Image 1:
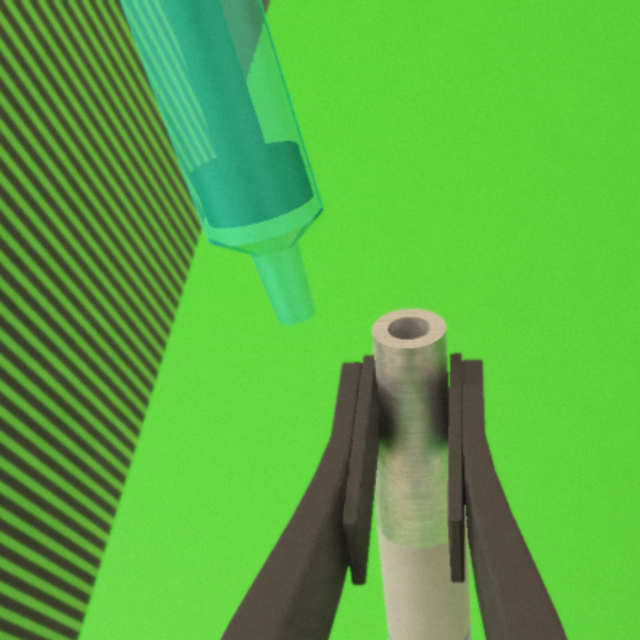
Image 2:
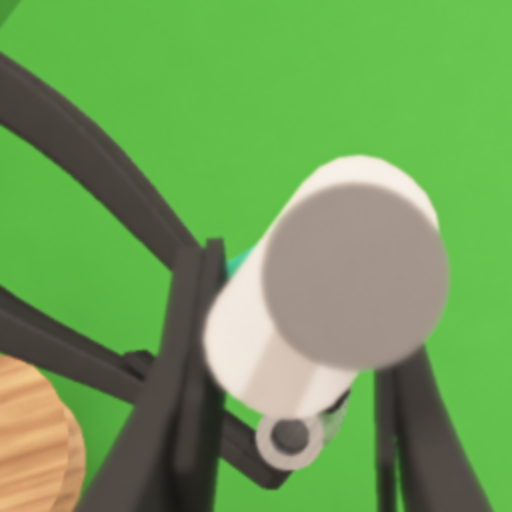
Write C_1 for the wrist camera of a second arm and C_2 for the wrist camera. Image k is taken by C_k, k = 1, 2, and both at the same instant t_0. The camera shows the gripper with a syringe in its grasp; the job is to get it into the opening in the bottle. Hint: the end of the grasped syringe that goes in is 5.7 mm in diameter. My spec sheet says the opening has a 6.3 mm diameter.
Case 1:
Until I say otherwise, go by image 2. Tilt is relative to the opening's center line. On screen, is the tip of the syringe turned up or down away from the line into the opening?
down

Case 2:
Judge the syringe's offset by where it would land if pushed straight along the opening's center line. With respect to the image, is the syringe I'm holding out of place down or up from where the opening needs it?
up

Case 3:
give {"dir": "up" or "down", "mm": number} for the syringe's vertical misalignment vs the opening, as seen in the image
{"dir": "up", "mm": 20.4}

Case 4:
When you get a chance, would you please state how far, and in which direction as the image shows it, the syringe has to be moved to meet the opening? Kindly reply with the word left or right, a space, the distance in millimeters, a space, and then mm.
right 7.5 mm

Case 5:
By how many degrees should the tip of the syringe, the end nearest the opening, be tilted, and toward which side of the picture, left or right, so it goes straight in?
14° to the right

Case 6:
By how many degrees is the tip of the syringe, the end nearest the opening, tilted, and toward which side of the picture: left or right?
14° to the left

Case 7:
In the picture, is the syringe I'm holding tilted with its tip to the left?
Yes
